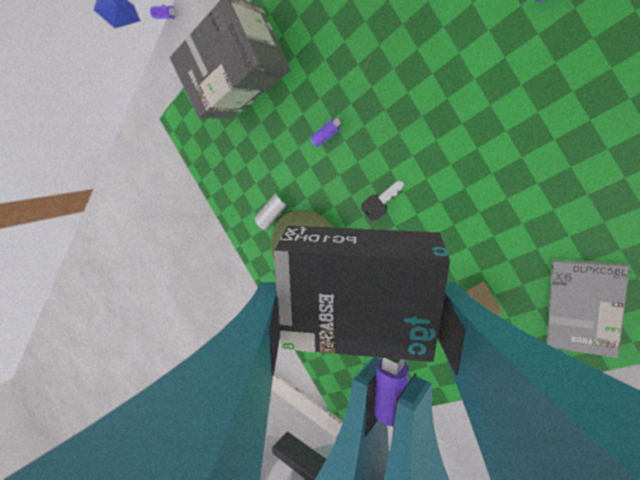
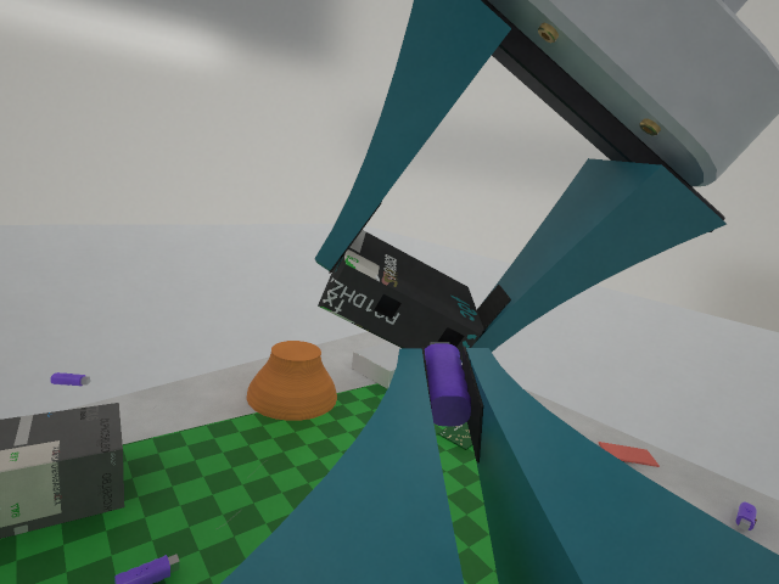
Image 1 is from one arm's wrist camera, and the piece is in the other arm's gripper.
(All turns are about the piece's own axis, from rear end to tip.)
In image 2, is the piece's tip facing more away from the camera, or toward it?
away
